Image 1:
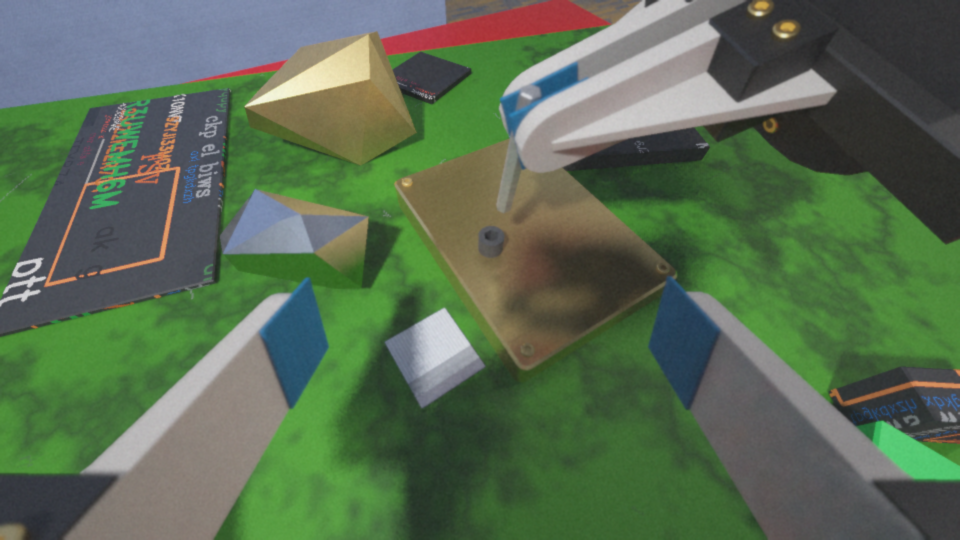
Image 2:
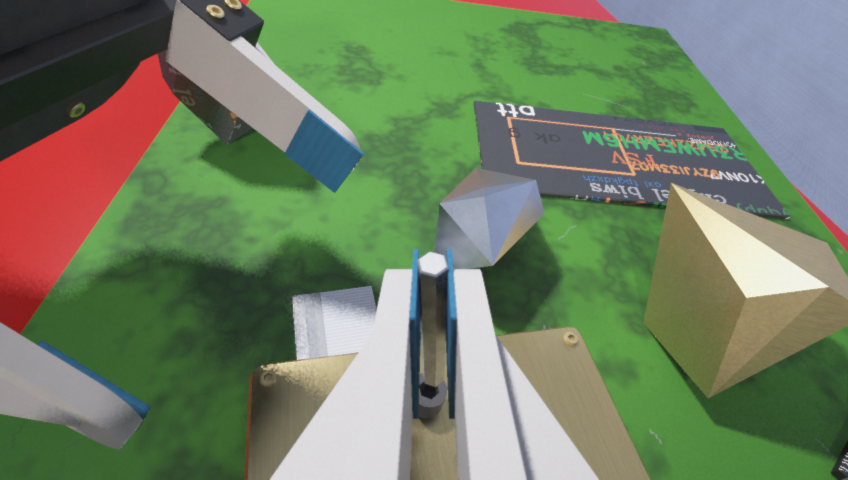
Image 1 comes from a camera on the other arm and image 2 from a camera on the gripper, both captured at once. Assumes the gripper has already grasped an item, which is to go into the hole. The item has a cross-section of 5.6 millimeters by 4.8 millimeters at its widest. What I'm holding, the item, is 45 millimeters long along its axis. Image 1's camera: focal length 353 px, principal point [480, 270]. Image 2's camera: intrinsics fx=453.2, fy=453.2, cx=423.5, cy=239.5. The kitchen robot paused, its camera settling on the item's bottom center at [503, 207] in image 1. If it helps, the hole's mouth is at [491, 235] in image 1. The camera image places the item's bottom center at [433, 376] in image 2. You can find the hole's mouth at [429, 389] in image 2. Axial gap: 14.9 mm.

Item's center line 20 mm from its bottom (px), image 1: [513, 166]
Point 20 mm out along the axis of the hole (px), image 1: [494, 197]
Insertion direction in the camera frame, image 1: [-0.02, 0.57, 0.82]
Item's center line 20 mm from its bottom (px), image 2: [433, 336]
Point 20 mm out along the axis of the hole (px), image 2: [439, 354]
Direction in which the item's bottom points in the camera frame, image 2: [0.02, 0.65, 0.76]
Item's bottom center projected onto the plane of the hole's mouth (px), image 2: [425, 401]
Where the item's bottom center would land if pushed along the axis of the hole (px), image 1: [500, 235]

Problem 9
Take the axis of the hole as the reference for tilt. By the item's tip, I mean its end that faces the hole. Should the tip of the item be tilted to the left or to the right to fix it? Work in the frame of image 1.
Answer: The tip should be tilted to the right.

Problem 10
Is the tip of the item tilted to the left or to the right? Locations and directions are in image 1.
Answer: The tip is tilted to the left.

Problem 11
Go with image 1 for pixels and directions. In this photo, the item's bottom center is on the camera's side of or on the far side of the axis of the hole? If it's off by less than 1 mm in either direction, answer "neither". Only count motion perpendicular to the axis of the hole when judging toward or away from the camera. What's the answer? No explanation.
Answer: neither

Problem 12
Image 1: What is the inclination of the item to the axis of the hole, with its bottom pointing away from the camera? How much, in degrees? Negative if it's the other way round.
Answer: 7

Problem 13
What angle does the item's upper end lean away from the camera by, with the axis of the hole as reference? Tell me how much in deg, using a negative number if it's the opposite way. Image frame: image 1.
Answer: -7

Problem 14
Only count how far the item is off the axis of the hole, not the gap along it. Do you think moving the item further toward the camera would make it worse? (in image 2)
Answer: Yes
